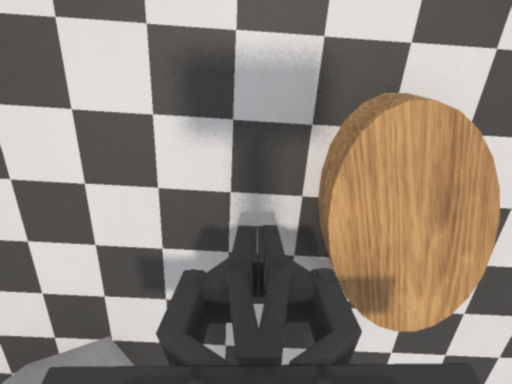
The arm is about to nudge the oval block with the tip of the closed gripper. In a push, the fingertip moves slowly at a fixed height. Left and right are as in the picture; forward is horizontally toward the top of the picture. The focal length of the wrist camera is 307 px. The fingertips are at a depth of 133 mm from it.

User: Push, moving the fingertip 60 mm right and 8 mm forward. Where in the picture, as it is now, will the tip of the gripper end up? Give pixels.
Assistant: (400, 228)

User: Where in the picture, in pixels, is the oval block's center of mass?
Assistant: (401, 222)

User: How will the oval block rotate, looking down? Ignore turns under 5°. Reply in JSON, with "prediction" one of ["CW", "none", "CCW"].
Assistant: {"prediction": "none"}
